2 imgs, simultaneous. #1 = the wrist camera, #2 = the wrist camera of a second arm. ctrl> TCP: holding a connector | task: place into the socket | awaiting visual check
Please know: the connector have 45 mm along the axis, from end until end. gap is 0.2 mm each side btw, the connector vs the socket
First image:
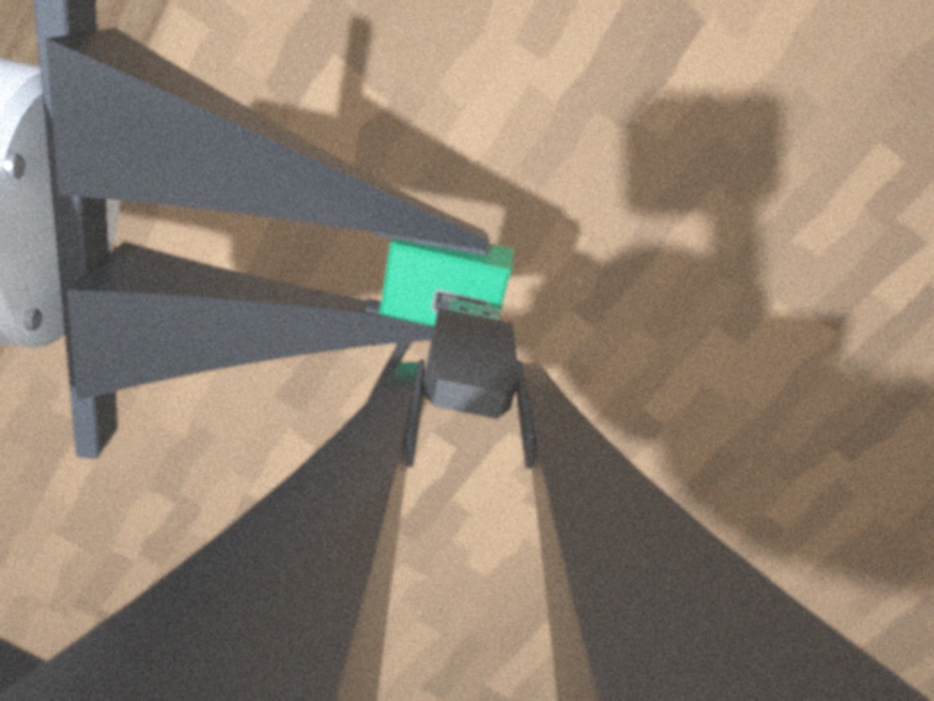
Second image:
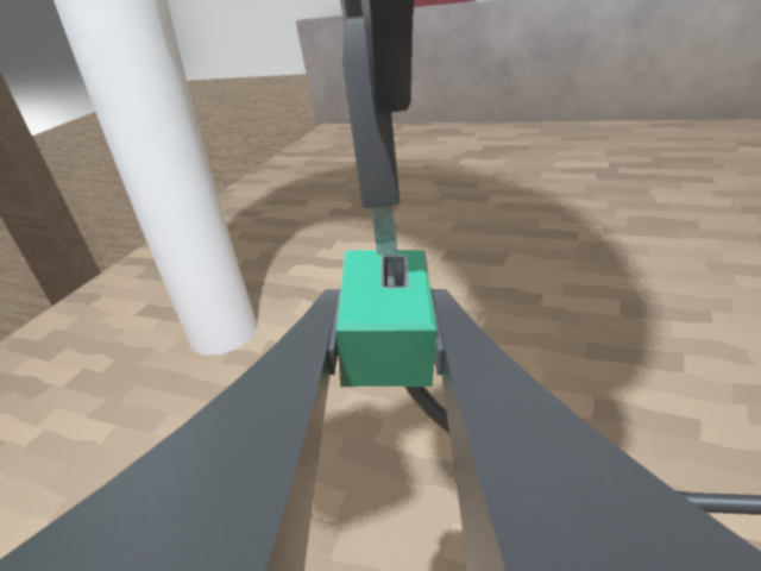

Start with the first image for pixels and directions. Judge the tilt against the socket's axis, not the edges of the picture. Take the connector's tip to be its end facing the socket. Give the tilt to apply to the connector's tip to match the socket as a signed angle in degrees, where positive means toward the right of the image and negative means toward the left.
+3°
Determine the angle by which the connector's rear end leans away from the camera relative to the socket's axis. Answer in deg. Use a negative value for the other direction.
-6
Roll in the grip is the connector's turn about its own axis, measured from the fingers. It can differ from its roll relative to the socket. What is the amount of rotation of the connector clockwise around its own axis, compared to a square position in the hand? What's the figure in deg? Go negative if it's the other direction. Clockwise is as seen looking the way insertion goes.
11
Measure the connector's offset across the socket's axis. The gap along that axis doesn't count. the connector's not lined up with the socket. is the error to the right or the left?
to the right
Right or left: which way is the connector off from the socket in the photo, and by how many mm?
Right, 3.5 mm
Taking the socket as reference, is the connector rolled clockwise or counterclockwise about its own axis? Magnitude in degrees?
0 degrees
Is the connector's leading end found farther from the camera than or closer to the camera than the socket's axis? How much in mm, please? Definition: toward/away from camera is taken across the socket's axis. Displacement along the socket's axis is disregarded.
Closer, 1.8 mm
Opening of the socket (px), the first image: (459, 305)
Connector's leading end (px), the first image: (473, 312)
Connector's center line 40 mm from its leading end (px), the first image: (469, 386)
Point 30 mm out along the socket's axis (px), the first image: (443, 366)
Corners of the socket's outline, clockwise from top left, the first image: (437, 291), (486, 302), (482, 320), (433, 309)
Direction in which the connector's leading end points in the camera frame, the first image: [0.02, -0.37, 0.93]
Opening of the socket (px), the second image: (394, 270)
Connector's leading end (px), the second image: (386, 242)
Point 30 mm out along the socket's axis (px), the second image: (396, 139)
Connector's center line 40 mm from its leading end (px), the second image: (364, 49)
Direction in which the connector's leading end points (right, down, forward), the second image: [0.10, 0.86, 0.51]
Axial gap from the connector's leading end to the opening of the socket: 5.3 mm
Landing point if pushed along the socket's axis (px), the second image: (386, 262)
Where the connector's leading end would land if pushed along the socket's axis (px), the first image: (475, 303)
